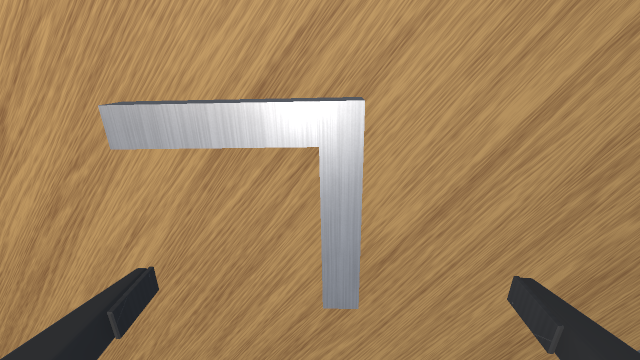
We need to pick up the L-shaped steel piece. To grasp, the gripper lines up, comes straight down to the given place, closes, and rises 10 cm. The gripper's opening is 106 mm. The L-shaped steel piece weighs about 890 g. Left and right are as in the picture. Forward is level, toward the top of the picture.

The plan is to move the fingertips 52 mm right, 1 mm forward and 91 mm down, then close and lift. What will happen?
A finger hits the L-shaped steel piece on the way in.

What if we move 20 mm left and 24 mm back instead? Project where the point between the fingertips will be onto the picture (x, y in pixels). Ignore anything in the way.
[268, 339]

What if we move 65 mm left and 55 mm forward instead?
[61, 91]
